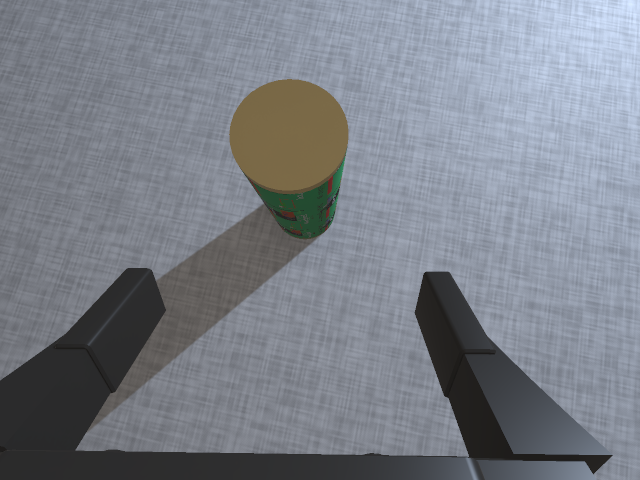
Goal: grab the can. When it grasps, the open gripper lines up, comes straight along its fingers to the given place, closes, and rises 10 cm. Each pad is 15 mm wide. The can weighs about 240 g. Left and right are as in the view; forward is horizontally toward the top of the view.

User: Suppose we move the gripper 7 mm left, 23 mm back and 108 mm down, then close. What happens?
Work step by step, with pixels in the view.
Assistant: Open fingertips: (234, 323) and (357, 325)
Their height above the table: 56 mm
Way in: clear.
Between the pads: nothing. They close 78 mm to the side of it.
Answer: The fingers miss it, and close on air.
